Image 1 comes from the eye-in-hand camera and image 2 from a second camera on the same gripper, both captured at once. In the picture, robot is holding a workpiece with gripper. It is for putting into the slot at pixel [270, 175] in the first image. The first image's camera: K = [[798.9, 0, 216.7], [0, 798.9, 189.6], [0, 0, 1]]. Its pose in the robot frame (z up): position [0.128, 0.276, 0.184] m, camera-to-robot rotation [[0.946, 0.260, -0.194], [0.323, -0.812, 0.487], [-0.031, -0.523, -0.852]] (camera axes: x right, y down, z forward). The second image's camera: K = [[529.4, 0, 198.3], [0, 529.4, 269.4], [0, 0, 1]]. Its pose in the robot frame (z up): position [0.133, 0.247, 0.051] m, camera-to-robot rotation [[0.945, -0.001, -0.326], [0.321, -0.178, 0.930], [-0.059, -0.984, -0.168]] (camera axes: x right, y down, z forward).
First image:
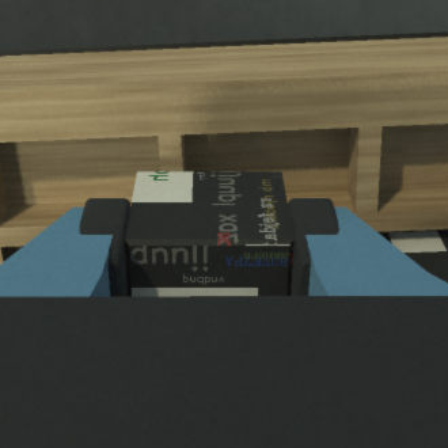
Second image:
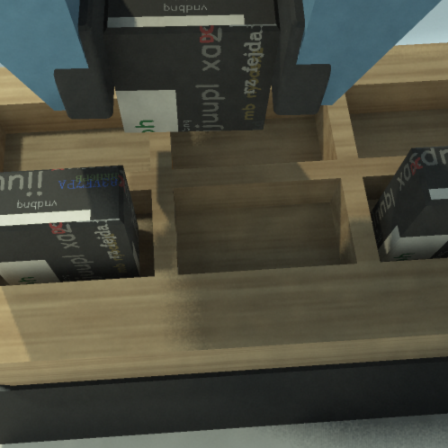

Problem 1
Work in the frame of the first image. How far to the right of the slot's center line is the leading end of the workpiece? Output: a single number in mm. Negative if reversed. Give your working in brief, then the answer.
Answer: Leading end at (209, 197), slot at (270, 175)
Gap along the axis ≈ 6.8 mm
Pushed straight in, it lands at (209, 180)
Its miss has a component of 61.0 px to the left
Scale that way ≈ 5.45 px/mm
Offset = 61.0 / 5.45 = 11.2 mm
Answer: -11.2
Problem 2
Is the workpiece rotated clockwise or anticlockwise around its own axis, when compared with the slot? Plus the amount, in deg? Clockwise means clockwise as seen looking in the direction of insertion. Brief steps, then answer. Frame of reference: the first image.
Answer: Across its leading end, its midline runs from (142, 197) to (276, 197)
Matched to the slot, that would run from (142, 200) to (276, 194)
So it's rolled about 3° clockwise
Answer: clockwise, 3 degrees
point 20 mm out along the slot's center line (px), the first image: (278, 229)
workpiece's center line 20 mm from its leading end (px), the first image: (209, 258)
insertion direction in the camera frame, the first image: [-0.01, -0.45, 0.89]
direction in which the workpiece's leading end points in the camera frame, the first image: [-0.01, -0.46, 0.89]
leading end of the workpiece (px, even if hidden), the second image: (193, 109)
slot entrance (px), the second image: (250, 126)
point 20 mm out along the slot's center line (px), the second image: (260, 50)
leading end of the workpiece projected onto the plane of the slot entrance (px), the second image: (194, 132)
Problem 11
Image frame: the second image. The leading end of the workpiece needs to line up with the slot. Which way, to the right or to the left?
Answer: right
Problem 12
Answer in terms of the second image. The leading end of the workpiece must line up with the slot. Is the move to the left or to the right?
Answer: right
